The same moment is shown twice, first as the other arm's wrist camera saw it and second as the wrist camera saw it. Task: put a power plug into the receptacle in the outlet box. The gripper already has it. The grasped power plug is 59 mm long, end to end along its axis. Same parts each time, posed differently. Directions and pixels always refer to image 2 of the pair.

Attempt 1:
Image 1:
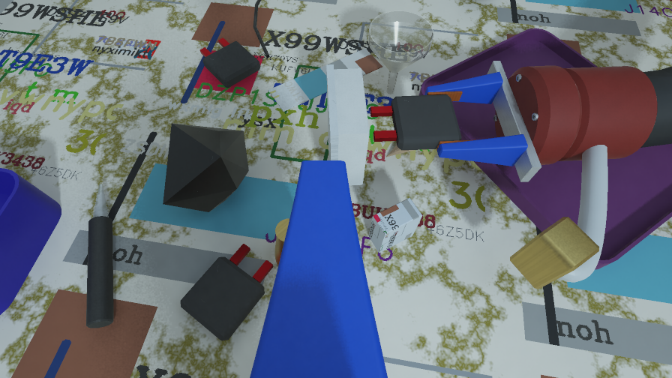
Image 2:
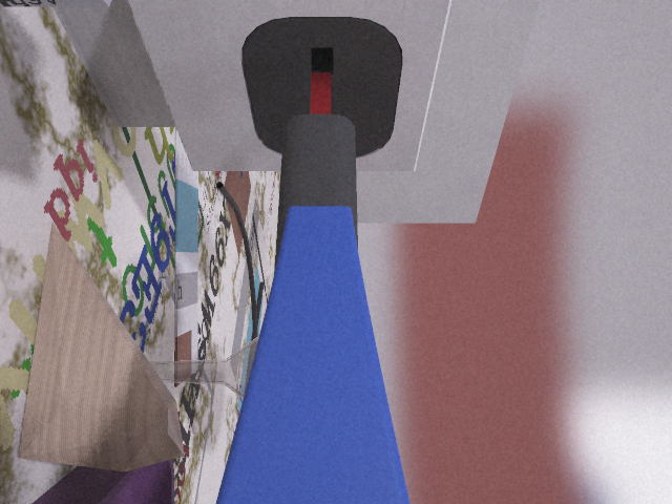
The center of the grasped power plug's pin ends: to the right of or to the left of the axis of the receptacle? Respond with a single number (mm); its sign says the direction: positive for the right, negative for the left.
0.0
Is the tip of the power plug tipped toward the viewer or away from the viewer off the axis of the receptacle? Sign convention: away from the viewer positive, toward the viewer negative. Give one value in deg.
0
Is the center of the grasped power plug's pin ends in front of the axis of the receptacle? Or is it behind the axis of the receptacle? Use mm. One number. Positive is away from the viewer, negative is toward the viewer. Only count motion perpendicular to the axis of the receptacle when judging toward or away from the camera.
0.0
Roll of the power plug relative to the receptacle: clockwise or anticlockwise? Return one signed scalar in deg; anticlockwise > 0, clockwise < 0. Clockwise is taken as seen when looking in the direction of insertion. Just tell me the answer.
0
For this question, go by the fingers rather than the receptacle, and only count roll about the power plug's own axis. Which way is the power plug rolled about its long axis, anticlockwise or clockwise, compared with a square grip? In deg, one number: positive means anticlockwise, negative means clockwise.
0
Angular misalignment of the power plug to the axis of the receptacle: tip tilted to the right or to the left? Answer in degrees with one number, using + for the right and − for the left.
0
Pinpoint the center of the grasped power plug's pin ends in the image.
[322, 119]
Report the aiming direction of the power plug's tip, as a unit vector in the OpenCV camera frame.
[0.00, -0.87, 0.49]

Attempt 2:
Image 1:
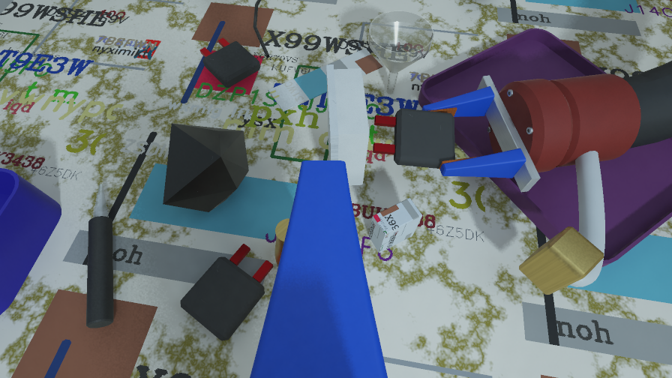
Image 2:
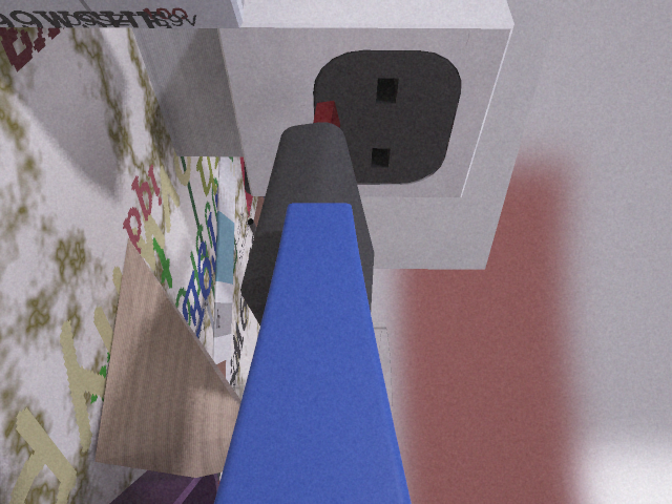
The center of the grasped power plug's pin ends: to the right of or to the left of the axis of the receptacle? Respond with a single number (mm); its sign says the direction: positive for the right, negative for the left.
-11.1
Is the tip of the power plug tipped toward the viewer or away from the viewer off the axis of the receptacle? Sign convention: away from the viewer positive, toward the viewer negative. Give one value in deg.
7
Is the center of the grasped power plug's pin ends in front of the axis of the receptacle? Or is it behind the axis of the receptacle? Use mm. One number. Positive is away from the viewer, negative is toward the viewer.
-0.9
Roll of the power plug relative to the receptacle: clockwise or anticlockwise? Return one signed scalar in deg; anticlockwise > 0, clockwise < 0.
13
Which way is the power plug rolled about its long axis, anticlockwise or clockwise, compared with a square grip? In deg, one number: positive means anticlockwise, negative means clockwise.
14
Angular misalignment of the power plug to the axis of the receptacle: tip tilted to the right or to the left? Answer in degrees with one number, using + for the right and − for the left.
4
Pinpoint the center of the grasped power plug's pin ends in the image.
[339, 150]
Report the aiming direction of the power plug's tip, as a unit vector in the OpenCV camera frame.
[0.09, -0.75, 0.65]

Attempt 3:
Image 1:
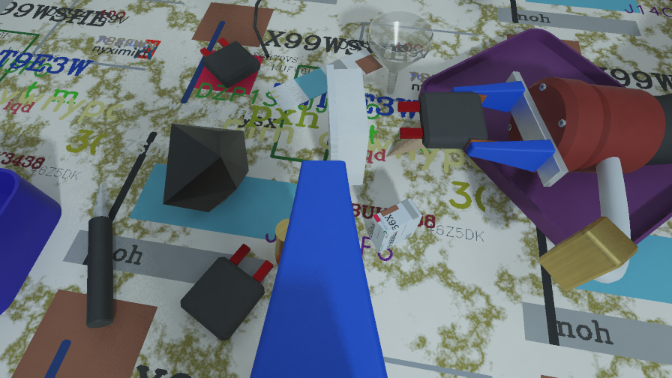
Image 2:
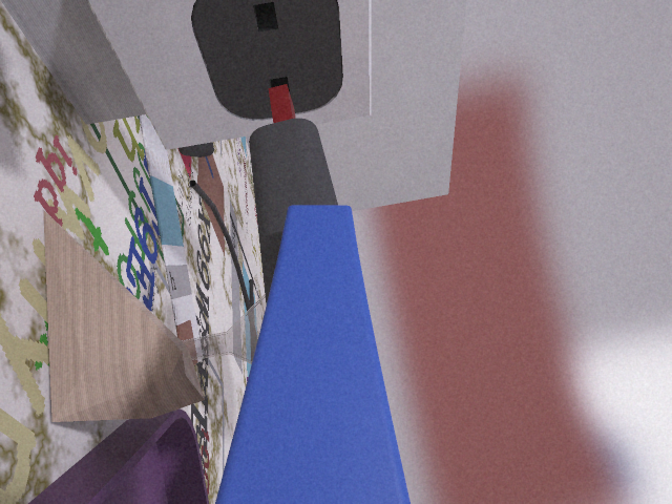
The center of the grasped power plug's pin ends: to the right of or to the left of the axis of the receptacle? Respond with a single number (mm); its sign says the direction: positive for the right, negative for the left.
1.5
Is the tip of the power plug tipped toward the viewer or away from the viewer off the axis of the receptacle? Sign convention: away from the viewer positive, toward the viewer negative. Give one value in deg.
3
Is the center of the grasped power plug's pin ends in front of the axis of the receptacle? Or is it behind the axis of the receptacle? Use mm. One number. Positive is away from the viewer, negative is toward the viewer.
1.5
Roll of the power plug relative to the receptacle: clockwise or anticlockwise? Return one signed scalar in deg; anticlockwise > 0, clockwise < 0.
6
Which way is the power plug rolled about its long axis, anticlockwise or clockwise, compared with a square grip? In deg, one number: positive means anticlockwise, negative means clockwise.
9
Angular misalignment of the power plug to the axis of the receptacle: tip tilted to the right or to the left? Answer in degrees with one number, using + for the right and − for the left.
0
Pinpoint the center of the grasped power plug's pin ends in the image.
[293, 132]
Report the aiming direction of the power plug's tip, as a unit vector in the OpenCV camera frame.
[-0.17, -0.83, 0.54]

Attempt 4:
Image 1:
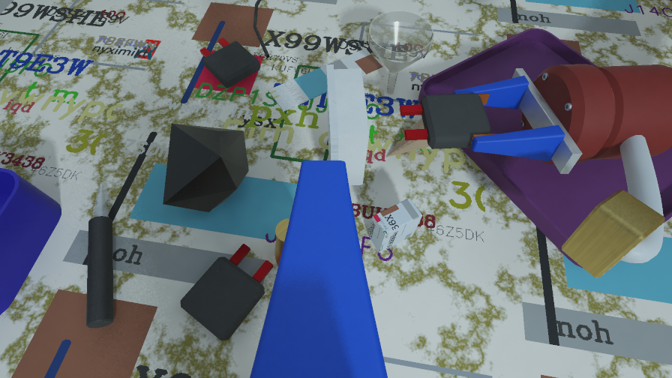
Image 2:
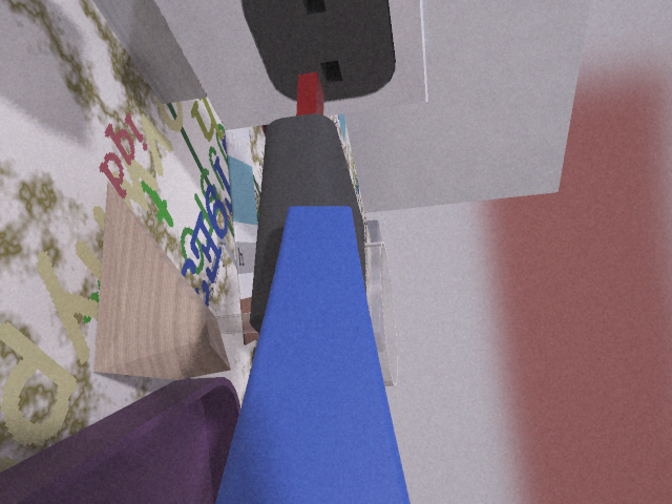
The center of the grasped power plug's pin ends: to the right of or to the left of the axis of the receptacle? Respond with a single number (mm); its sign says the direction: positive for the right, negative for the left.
0.3
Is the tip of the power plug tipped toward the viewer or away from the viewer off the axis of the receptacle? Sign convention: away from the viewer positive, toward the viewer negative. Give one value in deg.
0
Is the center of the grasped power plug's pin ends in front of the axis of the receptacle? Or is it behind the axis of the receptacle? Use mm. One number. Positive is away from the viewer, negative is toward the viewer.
-0.2
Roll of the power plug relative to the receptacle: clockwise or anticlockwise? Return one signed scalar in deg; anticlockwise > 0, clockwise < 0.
0
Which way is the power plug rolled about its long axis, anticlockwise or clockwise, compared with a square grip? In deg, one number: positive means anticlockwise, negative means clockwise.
11
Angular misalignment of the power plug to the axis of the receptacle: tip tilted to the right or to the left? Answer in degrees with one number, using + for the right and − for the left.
0
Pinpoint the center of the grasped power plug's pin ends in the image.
[322, 119]
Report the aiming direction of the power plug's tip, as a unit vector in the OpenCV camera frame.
[0.00, -0.87, 0.49]

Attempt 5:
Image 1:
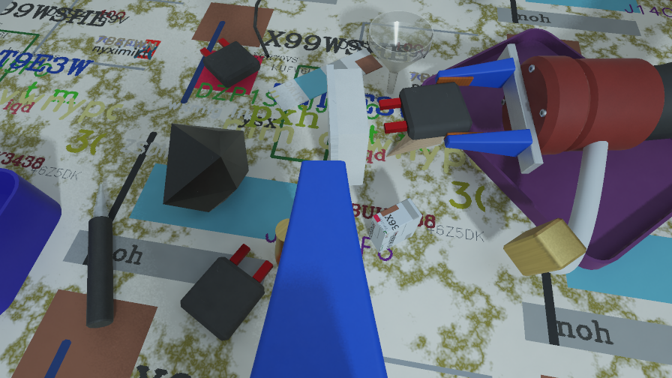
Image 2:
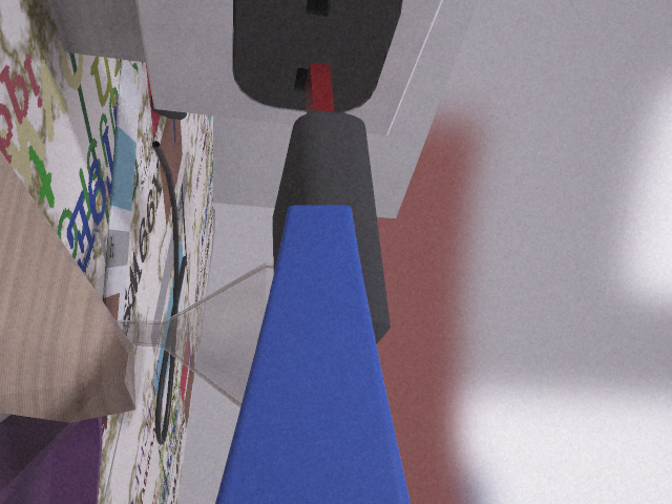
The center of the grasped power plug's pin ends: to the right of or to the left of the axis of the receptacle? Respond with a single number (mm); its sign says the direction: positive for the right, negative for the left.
-0.8
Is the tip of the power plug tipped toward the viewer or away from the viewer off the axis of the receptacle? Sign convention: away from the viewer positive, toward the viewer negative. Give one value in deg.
-3
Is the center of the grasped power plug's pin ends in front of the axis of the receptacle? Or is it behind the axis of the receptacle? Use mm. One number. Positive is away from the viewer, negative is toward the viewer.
6.0
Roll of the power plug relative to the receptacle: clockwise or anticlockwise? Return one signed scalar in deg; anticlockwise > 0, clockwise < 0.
-2
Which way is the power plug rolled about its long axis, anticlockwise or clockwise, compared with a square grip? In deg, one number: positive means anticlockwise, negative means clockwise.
-12
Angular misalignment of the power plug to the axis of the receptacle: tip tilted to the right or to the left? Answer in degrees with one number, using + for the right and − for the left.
-4
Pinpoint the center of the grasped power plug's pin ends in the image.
[307, 109]
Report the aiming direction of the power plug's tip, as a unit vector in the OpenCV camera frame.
[-0.08, -0.91, 0.42]

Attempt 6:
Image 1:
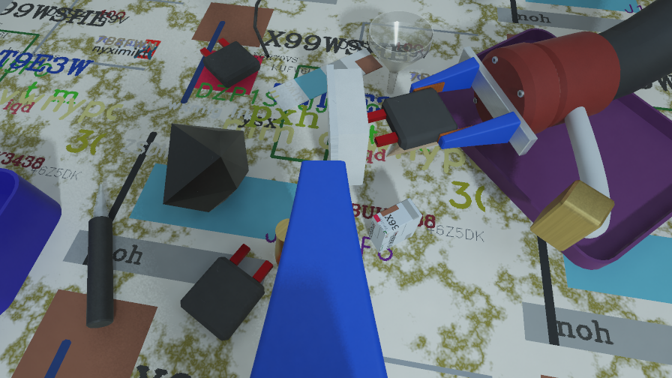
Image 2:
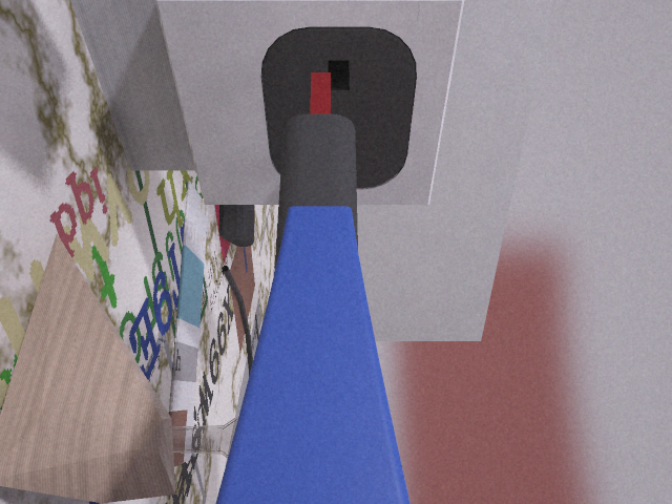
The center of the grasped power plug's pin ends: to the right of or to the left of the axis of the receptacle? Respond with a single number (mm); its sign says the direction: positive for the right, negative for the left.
-3.7
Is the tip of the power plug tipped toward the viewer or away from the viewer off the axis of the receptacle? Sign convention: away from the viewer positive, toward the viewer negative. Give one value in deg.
-15
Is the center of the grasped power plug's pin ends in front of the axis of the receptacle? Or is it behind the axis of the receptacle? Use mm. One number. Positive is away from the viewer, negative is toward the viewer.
-2.8
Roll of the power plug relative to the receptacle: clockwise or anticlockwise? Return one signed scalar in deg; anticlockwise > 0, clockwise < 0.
0
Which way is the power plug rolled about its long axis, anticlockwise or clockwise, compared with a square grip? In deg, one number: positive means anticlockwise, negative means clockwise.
0
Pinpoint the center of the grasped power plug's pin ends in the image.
[322, 119]
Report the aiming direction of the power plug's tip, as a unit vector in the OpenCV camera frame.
[0.00, -0.87, 0.49]
